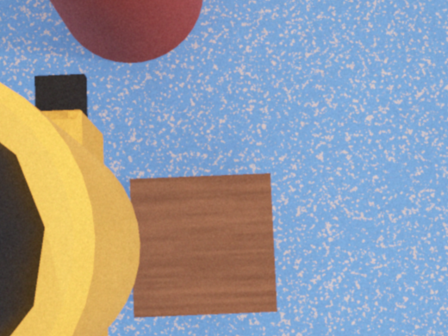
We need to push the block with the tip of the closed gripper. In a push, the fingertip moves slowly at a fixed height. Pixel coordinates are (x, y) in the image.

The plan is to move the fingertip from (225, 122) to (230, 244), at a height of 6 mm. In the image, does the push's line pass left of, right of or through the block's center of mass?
Right of it

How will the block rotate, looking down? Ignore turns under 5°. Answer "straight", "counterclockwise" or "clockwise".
clockwise
